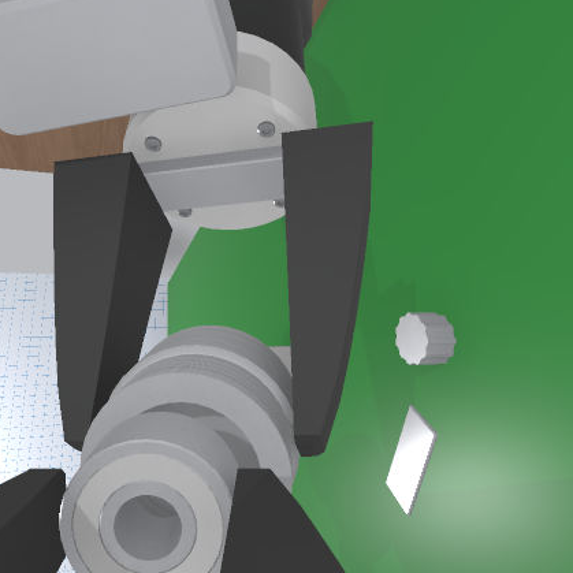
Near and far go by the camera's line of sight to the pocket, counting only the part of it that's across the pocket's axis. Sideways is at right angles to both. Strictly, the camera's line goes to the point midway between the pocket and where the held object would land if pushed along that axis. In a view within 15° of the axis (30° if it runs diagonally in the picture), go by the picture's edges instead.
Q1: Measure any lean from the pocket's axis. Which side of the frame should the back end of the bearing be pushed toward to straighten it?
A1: Left
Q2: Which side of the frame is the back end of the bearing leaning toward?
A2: Right
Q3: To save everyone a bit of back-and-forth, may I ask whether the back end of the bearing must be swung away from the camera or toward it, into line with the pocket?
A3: Away
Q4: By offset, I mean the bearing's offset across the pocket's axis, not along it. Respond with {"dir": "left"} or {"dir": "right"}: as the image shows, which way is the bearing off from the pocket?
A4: {"dir": "left"}
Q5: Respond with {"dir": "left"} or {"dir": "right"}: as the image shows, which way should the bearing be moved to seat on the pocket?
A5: {"dir": "right"}
